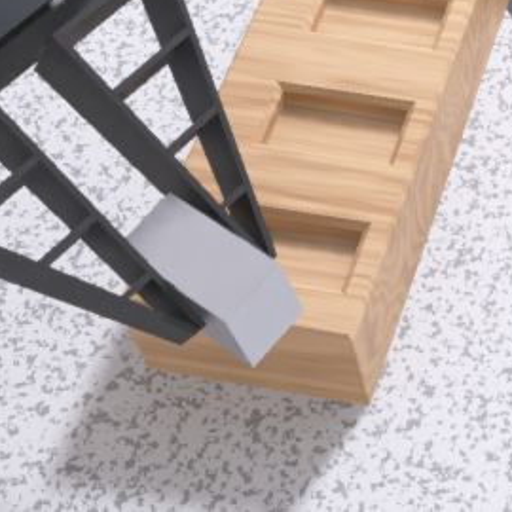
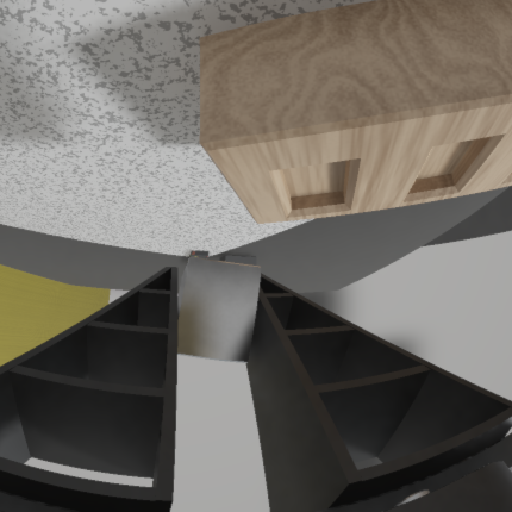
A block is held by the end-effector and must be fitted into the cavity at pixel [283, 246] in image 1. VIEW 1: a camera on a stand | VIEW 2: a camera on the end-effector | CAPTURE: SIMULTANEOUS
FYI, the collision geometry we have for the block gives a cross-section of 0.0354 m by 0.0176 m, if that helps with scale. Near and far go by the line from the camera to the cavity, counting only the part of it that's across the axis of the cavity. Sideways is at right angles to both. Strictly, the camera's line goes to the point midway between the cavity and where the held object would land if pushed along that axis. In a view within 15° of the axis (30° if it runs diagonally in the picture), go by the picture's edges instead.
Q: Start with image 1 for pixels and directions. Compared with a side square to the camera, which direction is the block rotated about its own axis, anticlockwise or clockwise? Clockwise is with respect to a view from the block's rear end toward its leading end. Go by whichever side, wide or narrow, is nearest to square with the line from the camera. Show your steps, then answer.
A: Across its leading end, its midline runs from [200, 330] to [251, 275]
Square to the camera, that would run from [192, 322] to [258, 282]
So it's rolled about 20° anticlockwise
So: Anticlockwise

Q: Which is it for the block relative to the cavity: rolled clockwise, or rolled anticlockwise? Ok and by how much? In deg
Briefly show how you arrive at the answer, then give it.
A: Across its leading end, its midline runs from [200, 330] to [251, 275]
Matched to the cavity, that would run from [213, 335] to [238, 270]
So it's rolled about 25° clockwise
So: Clockwise, 25°

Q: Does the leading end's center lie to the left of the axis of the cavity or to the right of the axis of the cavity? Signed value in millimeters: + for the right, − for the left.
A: -17.3

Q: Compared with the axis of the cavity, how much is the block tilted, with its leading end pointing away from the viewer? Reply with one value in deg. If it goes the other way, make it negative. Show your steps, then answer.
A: If it were straight, the block would be seen about 35° from end-on
It's seen about 33° from end-on
Its rear end leans 35 - 33 = 2° toward the viewer, so its leading end points away from the viewer
So: 2

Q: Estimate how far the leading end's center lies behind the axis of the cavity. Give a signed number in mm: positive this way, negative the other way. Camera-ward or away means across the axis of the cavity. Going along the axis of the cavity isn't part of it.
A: -24.8

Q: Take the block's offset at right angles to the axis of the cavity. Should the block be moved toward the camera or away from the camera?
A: away from the camera

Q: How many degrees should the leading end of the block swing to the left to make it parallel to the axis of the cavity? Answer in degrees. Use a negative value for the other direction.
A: 6

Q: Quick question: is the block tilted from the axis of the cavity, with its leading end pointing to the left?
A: No
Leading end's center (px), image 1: [226, 302]
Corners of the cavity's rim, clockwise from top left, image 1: [229, 206], [362, 227], [339, 287], [203, 265]
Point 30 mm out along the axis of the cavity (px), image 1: [262, 177]
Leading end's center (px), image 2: [215, 272]
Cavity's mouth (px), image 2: [317, 194]
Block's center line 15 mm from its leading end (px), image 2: [207, 323]
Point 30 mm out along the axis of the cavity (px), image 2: [323, 301]
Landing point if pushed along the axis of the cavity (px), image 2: [217, 205]
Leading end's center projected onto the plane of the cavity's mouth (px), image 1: [242, 347]
